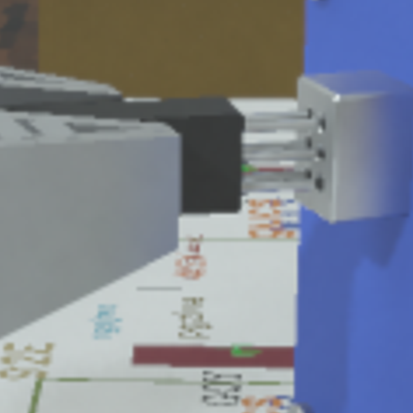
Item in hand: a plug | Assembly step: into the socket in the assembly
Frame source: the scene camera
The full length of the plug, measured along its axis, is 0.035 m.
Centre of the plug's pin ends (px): [309, 149]
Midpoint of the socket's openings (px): [314, 149]
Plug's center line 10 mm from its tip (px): [226, 154]
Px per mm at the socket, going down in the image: 8.8
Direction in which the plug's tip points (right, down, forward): [0.98, -0.10, 0.19]
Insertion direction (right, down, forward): [0.94, -0.16, 0.30]
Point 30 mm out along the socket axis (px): [72, 173]
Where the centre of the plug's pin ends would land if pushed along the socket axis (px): [313, 149]

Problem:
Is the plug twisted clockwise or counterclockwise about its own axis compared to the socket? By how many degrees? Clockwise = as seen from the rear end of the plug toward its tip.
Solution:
Clockwise, 1.3°

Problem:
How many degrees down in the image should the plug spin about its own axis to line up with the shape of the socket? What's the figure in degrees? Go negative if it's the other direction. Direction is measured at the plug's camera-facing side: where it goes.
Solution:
-1.3

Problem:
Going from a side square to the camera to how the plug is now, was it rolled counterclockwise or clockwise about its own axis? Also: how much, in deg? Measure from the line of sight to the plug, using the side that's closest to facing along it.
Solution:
Clockwise, 16.0°

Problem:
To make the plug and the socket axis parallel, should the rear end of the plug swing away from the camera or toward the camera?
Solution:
Toward

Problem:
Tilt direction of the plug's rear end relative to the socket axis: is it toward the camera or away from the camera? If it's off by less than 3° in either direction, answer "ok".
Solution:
Away

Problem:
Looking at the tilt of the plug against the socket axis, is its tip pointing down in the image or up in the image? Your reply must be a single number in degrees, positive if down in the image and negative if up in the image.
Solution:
+2.2
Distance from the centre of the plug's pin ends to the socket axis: 0 mm
